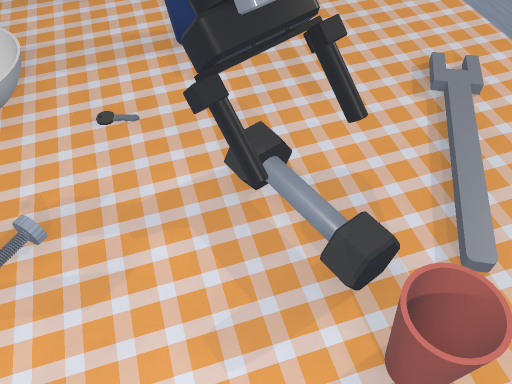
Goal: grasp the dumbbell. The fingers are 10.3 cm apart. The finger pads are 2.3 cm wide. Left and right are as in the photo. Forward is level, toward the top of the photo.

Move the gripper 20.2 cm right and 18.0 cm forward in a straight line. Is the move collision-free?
Yes
